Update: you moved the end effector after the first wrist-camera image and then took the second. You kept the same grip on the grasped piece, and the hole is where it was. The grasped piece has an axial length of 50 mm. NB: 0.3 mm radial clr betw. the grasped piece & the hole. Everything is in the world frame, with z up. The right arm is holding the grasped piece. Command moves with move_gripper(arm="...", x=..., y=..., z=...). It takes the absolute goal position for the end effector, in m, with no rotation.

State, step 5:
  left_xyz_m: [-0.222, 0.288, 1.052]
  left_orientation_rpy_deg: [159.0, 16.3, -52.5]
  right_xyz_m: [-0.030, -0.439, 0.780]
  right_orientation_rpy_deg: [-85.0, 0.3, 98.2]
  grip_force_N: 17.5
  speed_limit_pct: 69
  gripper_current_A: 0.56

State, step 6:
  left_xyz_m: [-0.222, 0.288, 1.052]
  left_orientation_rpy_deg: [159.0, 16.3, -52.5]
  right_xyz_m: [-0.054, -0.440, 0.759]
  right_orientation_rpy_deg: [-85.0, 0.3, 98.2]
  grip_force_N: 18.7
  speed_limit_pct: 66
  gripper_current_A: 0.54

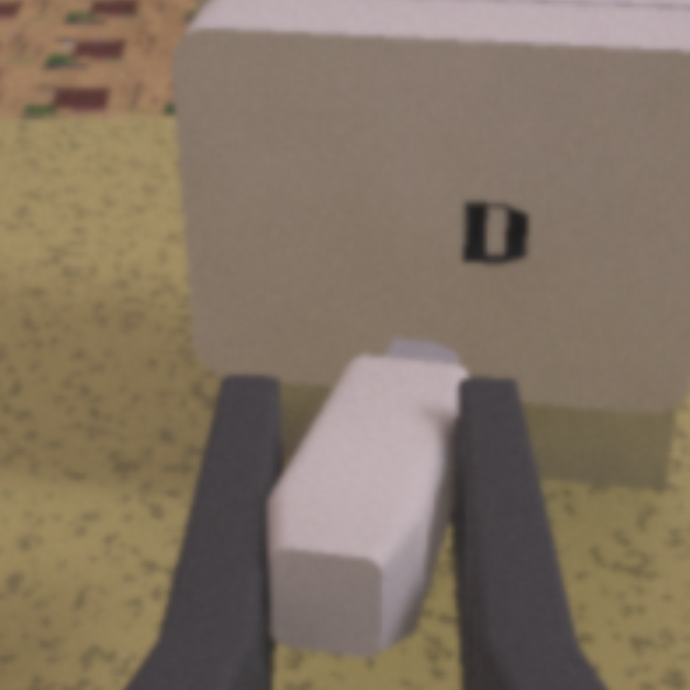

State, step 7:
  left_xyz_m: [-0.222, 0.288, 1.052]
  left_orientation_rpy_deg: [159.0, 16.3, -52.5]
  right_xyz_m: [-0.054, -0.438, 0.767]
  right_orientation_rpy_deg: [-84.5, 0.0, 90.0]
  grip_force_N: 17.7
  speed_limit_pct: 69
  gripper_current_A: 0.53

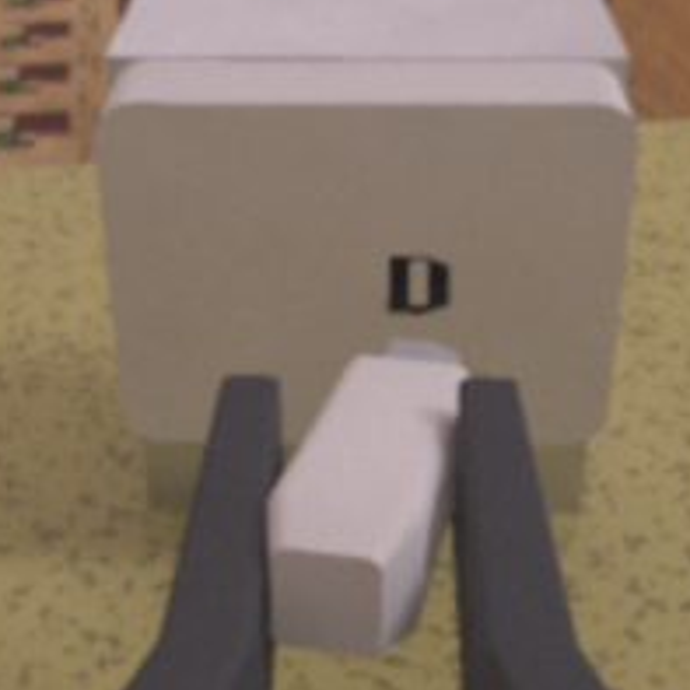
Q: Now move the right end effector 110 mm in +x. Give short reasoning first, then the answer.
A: Now at [-0.054, -0.438, 0.767]
Move by [0.110, 0.000, 0.000]
x: -0.054 + 0.110 = 0.056
y: -0.438 + 0.000 = -0.438
z: 0.767 + 0.000 = 0.767
Final answer: move_gripper(arm="right", x=0.056, y=-0.438, z=0.767)
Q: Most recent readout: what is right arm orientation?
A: [-84.5, 0.0, 90.0]
